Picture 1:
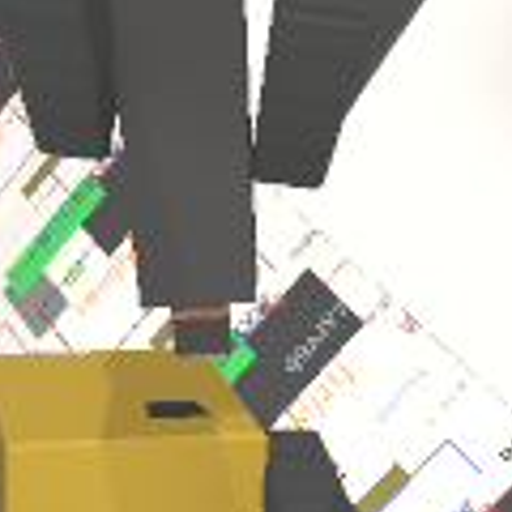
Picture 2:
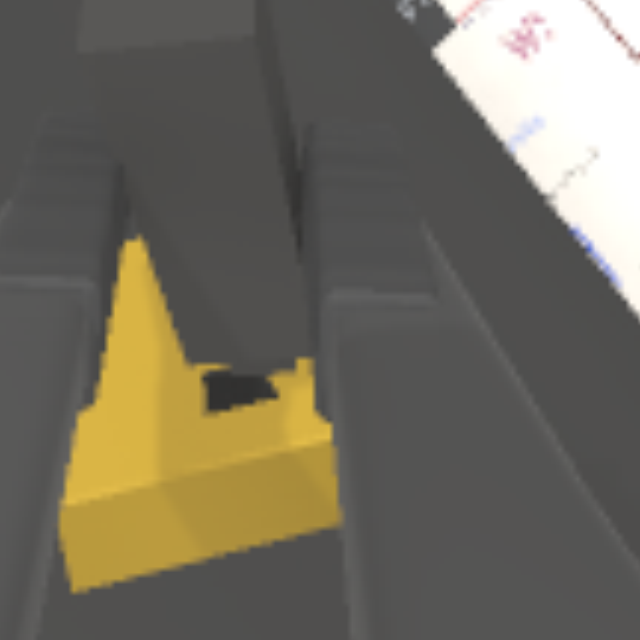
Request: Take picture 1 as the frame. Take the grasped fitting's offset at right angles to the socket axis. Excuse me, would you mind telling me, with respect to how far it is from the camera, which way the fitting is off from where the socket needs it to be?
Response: Too near the camera

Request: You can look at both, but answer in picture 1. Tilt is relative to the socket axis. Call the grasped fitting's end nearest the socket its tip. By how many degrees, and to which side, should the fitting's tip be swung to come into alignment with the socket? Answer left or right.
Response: 7 degrees, left

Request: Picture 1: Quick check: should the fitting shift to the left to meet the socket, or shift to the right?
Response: It should shift to the left.

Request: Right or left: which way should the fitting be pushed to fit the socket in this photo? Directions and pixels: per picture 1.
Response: It should be pushed to the left.
